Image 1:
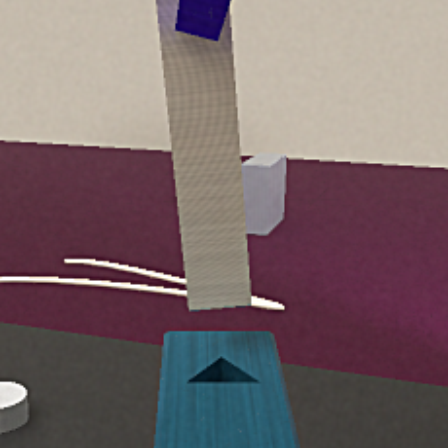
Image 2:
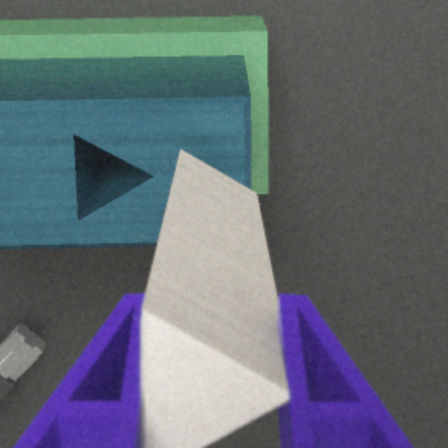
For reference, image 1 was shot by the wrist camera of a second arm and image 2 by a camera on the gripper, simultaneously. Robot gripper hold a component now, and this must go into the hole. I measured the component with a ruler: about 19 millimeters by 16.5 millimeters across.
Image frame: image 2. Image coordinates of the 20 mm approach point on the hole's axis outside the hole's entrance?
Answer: (89, 207)

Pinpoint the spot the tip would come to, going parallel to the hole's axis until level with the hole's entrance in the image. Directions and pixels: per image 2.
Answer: (206, 174)

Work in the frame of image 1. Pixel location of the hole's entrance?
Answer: (222, 373)

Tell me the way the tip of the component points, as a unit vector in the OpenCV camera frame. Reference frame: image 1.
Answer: [0.11, 0.91, 0.40]

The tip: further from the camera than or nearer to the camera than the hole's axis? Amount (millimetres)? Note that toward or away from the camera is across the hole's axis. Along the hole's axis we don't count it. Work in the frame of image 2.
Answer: nearer, 6.4 mm

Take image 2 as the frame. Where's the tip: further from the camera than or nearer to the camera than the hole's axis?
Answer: nearer

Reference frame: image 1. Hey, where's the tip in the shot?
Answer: (220, 302)

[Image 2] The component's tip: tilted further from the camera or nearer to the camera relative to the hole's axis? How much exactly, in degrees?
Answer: further, 6°

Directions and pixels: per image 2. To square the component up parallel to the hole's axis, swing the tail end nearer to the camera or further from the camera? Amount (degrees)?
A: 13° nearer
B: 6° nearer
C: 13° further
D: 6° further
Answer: D

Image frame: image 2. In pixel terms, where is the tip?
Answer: (205, 192)

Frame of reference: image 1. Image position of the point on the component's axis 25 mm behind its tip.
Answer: (213, 223)

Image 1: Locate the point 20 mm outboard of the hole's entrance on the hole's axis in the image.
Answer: (224, 308)

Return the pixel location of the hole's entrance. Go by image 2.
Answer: (102, 177)

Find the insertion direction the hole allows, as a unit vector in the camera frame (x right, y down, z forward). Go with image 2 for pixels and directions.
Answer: [-0.02, -0.19, 0.98]

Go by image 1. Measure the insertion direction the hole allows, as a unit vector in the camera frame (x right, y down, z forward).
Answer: [0.00, 0.91, 0.41]

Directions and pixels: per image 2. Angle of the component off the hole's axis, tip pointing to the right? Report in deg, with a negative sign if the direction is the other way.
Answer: +1

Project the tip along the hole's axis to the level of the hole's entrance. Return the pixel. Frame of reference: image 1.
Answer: (219, 341)

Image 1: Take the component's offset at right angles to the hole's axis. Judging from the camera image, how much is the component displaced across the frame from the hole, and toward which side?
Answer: 1.2 mm toward the left

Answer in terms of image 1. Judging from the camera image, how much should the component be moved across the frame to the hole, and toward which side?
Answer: 1.2 mm toward the right
